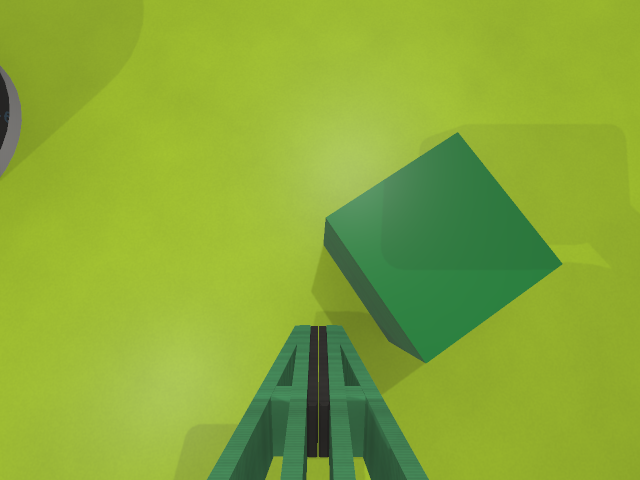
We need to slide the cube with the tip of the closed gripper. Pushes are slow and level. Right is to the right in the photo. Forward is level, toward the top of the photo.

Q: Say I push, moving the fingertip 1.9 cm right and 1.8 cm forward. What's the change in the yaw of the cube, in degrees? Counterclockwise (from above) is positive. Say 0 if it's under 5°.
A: 0
